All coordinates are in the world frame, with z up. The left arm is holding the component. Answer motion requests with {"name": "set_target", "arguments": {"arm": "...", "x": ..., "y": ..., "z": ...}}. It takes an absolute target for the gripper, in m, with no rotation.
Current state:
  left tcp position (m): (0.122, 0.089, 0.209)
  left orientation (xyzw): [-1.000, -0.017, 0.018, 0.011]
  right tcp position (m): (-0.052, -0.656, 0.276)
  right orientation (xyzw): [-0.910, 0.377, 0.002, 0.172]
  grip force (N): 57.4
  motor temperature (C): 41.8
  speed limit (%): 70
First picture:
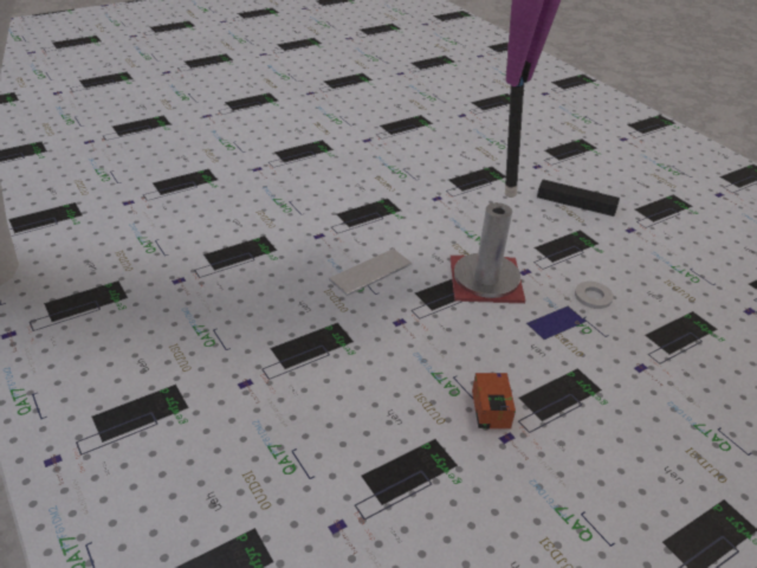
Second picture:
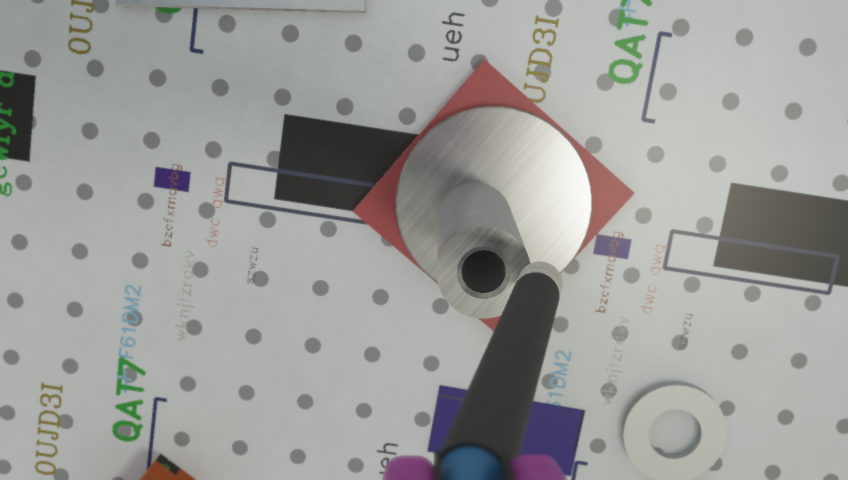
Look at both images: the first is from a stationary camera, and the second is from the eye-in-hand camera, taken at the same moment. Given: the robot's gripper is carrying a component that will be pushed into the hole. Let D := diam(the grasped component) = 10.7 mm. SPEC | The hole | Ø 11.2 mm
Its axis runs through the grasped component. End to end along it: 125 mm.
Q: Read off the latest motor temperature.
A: 41.8 C
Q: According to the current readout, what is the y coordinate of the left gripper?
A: 0.089
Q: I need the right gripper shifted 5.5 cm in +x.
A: {"name": "set_target", "arguments": {"arm": "right", "x": 0.003, "y": -0.656, "z": 0.276}}
